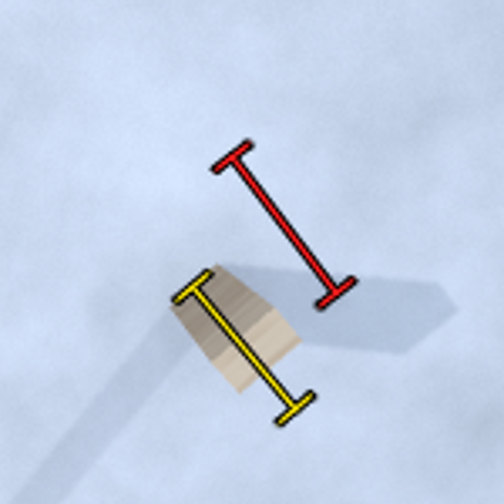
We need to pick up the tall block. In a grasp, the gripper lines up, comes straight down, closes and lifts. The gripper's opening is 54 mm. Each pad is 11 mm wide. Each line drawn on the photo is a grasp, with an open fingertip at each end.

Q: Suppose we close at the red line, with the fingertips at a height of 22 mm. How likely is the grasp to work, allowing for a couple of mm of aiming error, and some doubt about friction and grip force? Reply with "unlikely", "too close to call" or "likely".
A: unlikely
